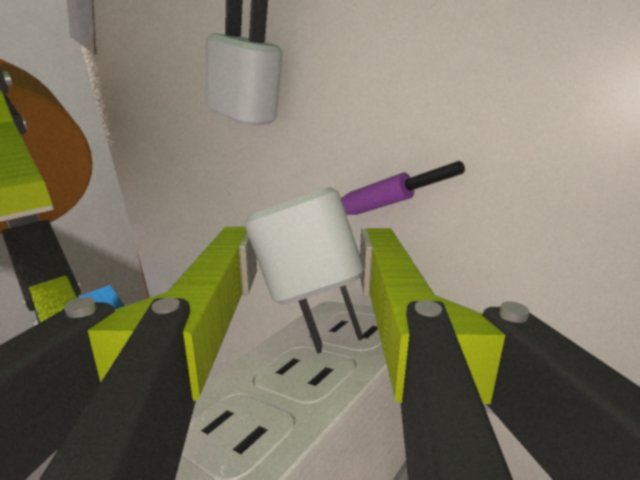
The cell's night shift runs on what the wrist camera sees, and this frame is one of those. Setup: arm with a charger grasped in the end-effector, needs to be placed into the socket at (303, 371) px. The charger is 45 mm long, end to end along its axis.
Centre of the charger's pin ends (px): [340, 343]
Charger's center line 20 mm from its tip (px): [318, 281]
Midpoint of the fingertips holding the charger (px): [308, 250]
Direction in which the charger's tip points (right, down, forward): [0.33, 0.94, 0.09]
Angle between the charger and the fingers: 104 degrees
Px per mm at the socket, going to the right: 3.6
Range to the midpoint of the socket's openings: 11.2 cm
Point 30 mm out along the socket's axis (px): [278, 271]
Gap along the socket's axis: 1.4 mm
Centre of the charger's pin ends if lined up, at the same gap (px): [302, 366]
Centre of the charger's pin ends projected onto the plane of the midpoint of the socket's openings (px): [341, 347]
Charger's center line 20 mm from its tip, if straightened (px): [326, 281]

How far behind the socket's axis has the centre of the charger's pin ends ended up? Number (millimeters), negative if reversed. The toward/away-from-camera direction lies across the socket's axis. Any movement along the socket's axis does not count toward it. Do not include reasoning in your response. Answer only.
7.7

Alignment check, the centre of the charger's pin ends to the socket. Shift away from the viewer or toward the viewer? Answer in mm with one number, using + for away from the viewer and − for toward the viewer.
-7.7

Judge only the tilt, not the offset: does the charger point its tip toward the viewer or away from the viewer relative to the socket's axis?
Toward

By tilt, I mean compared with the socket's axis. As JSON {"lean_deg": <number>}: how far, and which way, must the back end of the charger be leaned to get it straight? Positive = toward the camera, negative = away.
{"lean_deg": 8}

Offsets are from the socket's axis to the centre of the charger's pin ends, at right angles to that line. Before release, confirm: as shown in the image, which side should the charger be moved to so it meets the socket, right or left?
Left

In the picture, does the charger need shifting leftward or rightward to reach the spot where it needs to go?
It needs shifting leftward.

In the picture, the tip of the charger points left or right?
right

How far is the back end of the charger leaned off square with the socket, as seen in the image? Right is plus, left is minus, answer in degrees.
-6°

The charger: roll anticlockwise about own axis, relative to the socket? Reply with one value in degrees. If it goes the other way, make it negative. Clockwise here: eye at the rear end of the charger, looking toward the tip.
39

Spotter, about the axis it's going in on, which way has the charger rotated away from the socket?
Counterclockwise

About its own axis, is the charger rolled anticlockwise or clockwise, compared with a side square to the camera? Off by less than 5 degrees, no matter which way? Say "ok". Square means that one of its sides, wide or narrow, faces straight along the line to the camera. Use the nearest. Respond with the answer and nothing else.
Clockwise
